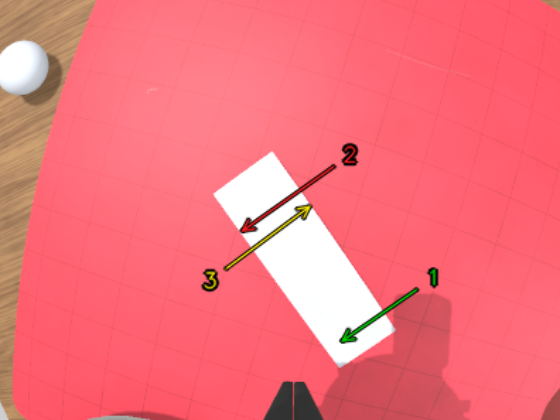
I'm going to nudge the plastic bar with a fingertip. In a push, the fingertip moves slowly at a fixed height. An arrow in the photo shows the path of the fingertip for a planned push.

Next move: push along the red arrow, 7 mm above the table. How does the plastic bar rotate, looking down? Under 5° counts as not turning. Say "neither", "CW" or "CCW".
CCW
